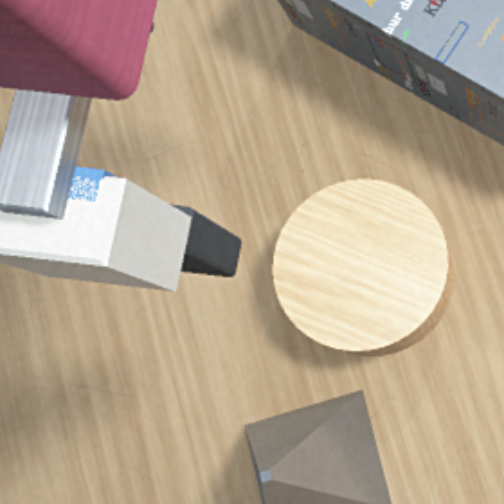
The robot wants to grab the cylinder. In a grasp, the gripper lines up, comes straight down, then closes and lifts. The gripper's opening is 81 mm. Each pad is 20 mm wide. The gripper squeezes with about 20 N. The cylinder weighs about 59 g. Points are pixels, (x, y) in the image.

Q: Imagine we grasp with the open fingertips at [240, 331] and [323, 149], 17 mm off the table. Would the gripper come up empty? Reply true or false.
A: true
